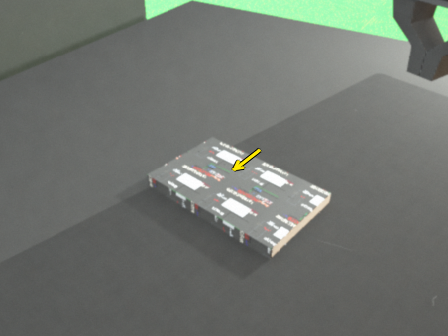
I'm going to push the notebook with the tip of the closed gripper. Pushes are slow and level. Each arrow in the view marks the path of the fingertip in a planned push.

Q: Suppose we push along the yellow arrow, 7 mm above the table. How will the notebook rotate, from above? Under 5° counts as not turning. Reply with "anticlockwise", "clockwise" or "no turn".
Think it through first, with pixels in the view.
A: The push goes from (258, 150) to (234, 169).
In the view, it goes mostly left.
The center of mass is at (236, 189).
The push's line passes above the center of mass.
Pushing left, above the center of mass, turns it counterclockwise.
Answer: anticlockwise
